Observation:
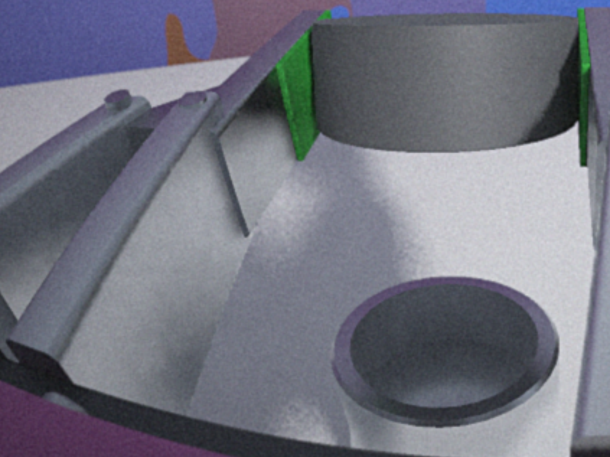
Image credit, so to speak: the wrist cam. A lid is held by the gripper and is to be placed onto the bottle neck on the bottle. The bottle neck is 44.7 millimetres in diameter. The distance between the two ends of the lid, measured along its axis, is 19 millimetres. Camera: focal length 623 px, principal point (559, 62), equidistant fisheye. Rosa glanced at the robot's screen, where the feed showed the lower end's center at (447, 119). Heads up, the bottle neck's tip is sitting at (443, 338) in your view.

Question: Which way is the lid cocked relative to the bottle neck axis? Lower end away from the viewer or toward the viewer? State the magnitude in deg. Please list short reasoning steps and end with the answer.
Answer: Lower end at (447, 119)
10 mm back along its center line: (445, 67)
If it were straight, that would be at (444, 69)
The difference has a component of 2.5 px away from the viewer
At about 1.53 px/mm, that's 2.5 / 1.53 = 1.6 mm
Its rear end leans asin(1.6 / 10) = 9° that way, so its lower end points toward the viewer
So: Toward, 9°
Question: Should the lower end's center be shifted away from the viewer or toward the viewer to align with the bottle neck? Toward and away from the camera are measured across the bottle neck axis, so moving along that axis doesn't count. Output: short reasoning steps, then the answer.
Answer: Lower end at (447, 119), bottle neck at (443, 338)
Gap along the axis ≈ 38.7 mm
Pushed straight on, it lands at (460, 285)
Its miss has a component of 52.2 px away from the viewer
Scale that way ≈ 2.99 px/mm
Offset = 52.2 / 2.99 = 17.5 mm
So: Toward
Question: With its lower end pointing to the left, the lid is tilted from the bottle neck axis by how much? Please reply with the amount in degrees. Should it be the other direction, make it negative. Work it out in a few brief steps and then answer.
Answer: Lower end at (447, 119)
10 mm back along its center line: (445, 67)
If it were straight, that would be at (444, 69)
The difference has a component of 1.9 px to the right
At about 5.34 px/mm, that's 1.9 / 5.34 = 0.4 mm
Its rear end leans asin(0.4 / 10) = 2° that way, so its lower end points to the left
So: 2
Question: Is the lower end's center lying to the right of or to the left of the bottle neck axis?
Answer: Right
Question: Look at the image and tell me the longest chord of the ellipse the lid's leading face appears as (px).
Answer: 260 px
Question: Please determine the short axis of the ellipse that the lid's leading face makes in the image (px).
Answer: 56 px
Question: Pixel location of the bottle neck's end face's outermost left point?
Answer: (334, 345)
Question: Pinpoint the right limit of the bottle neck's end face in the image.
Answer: (552, 327)
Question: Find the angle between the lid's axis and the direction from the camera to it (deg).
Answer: 78°
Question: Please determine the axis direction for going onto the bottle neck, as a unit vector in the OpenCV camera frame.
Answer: [0.00, 0.96, 0.28]
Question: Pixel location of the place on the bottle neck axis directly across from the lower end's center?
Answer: (423, 159)
